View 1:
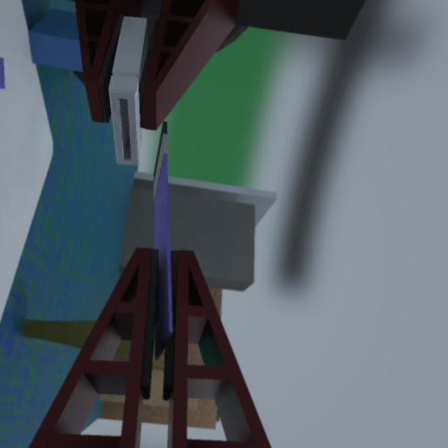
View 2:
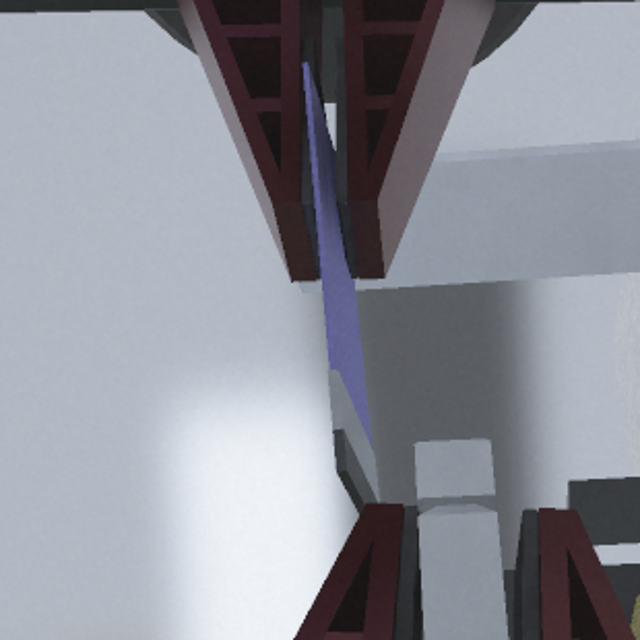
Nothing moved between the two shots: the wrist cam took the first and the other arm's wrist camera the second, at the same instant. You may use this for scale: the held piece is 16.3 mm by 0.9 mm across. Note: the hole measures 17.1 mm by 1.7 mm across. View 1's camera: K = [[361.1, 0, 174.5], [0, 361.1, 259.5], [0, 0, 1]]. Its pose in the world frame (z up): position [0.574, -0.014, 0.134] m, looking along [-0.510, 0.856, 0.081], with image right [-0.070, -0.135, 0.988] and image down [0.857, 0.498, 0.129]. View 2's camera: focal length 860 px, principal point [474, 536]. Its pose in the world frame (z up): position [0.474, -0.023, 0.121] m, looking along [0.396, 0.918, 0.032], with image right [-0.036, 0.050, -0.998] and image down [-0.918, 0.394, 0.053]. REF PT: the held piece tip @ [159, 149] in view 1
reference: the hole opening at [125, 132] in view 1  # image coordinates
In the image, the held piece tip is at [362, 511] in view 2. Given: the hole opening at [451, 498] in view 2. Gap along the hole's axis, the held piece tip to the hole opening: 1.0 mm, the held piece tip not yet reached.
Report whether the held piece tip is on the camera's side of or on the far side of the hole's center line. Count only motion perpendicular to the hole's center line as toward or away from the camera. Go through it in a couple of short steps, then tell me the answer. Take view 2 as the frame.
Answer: View 2: tip at [362, 511], hole at [451, 498]
View 1: tip at [159, 149], hole at [125, 132]
Let g be the gap along the axis, d the offset away from view 2's camera, and s the offset to the right in view 2
s ≈ -8.0 mm
In view 2 it looks -0.6 mm out along the axis: 0.9 g - 0.44 d - 0.03 s = -0.6
In view 1 it looks 2.2 mm out along the axis: 0.66 g + 0.74 d + 0.15 s = 2.2
Solving: g = 0.9 mm, d = 3.8 mm
So: far side
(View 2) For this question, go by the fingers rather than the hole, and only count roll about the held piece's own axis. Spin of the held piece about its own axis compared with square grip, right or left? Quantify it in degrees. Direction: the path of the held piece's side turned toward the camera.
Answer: left, 7°
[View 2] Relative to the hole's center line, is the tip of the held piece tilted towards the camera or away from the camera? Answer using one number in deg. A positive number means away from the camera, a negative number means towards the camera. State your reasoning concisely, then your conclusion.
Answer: Tip at [362, 511]
30 mm back along its center line: [337, 253]
If it were straight, that would be at [356, 253]
The difference has a component of 0.8 px towards the camera
At about 6.73 px/mm, that's 0.8 / 6.73 = 0.1 mm
Its rear end leans asin(0.1 / 30) = 0° that way
So: 0
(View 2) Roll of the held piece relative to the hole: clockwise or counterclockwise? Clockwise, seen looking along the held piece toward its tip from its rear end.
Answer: clockwise
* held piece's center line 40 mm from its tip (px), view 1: [162, 303]
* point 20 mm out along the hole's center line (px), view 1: [115, 199]
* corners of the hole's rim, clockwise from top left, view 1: [118, 99], [127, 100], [131, 160], [124, 159]
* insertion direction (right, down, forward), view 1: [0.03, -0.86, 0.51]
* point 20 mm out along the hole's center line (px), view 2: [439, 313]
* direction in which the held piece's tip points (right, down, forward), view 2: [0.14, 0.91, -0.39]
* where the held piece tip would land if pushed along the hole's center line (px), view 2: [362, 520]
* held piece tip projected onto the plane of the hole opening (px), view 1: [160, 146]
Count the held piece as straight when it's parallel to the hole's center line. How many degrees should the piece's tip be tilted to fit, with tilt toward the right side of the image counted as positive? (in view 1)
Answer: 4°
